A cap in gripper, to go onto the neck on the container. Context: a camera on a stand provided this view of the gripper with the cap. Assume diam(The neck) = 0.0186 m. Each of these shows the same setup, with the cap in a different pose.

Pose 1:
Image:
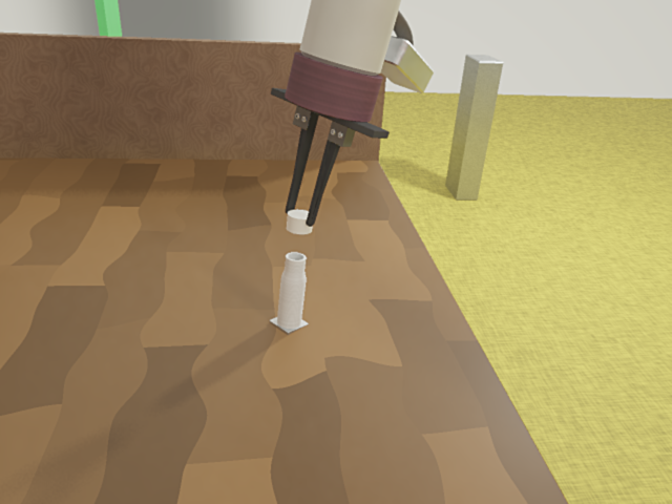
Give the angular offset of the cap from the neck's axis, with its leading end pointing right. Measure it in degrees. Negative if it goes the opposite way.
0
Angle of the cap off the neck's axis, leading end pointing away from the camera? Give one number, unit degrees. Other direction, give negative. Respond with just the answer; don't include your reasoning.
0
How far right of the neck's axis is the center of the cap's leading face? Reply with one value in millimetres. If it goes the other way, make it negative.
0

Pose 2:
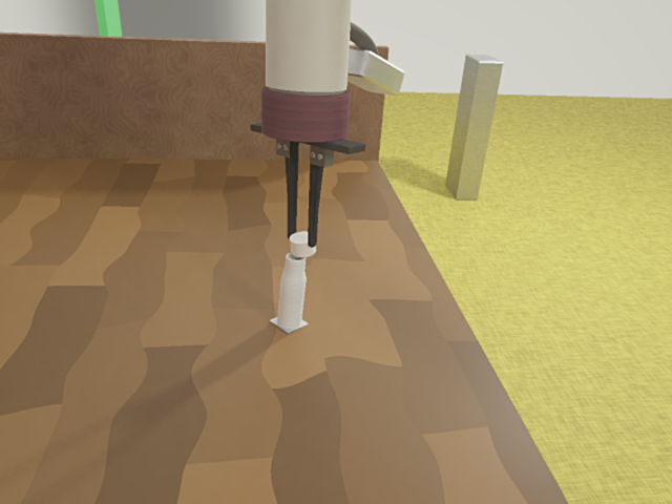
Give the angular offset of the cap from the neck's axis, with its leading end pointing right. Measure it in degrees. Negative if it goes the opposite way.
10
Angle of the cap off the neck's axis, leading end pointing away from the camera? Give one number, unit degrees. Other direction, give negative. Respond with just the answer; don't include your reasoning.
6
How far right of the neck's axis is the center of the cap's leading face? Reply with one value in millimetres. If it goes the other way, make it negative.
6

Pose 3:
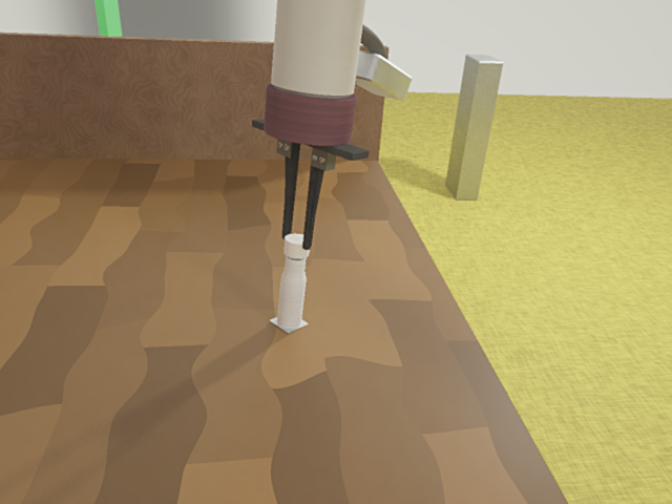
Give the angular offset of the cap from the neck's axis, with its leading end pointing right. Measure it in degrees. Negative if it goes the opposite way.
0
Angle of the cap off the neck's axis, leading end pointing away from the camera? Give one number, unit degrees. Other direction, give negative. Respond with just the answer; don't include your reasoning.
0
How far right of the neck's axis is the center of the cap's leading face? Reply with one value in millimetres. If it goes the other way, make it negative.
0

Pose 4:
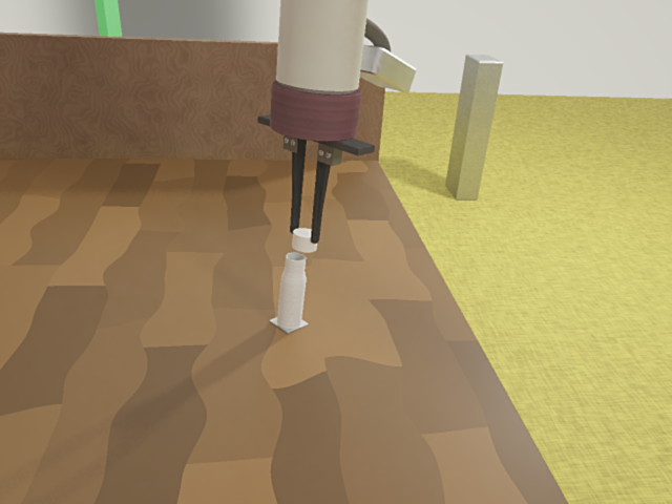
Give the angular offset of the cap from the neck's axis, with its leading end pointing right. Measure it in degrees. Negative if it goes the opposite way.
-1
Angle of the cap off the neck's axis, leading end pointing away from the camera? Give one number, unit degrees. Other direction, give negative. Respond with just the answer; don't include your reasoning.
-2
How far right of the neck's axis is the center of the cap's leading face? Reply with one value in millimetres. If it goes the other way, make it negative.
6

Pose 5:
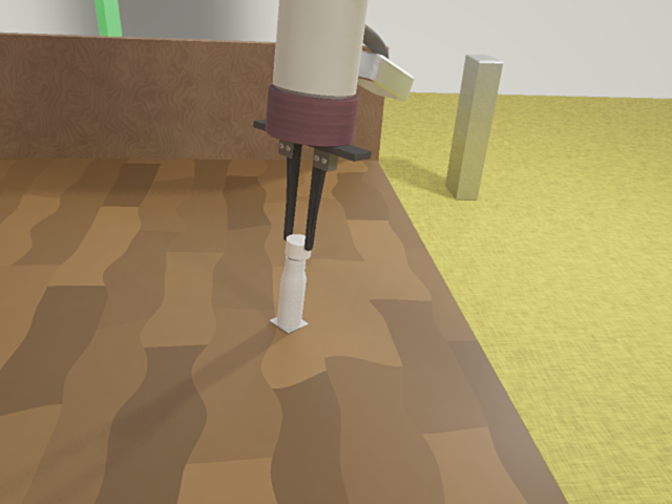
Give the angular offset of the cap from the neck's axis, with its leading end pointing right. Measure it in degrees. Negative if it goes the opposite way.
-2
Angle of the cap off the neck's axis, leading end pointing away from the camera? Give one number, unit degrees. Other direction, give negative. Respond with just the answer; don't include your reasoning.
2
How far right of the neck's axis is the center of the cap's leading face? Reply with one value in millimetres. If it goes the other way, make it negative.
1

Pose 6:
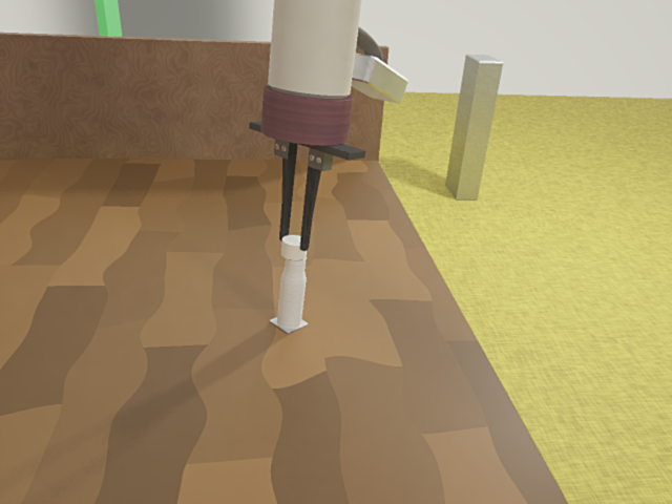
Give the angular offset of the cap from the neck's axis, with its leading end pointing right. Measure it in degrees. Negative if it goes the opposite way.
0
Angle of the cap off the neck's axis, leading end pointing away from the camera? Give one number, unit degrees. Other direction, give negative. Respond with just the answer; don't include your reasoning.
0
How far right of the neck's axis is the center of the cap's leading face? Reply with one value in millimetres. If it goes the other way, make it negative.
-2

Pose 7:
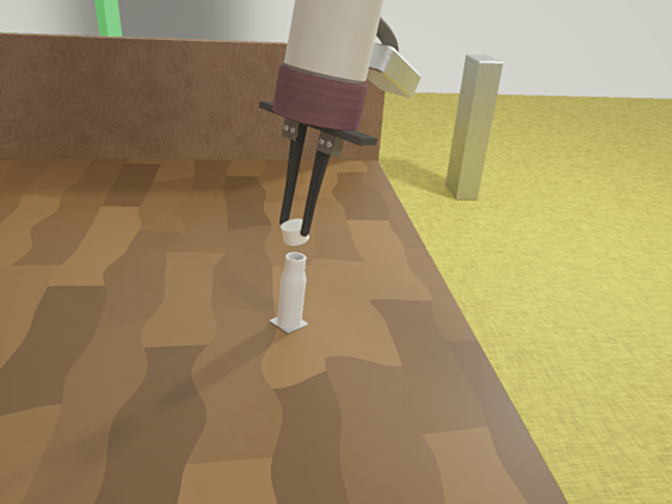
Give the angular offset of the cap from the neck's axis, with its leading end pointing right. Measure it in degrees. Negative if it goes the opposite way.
14
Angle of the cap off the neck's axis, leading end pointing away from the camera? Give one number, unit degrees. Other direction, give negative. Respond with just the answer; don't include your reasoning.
6
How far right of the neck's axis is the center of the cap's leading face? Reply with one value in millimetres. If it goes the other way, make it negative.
-1

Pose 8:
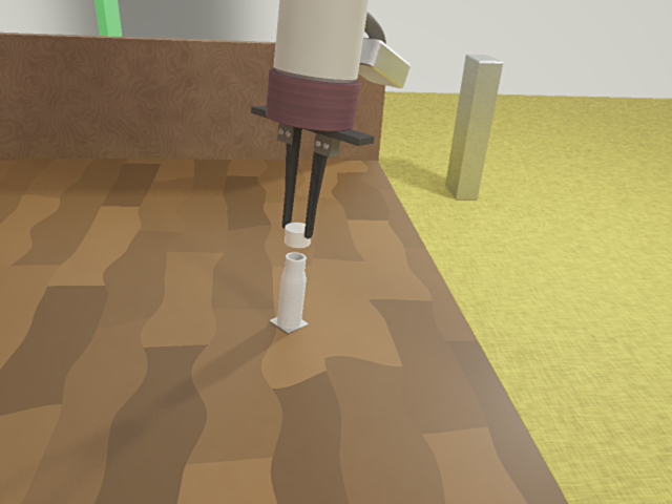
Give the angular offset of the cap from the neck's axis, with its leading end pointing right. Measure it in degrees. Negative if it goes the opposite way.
2
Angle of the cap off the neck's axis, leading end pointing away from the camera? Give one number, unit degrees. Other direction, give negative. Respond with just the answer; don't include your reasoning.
1
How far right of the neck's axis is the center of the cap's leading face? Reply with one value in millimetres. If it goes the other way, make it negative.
0
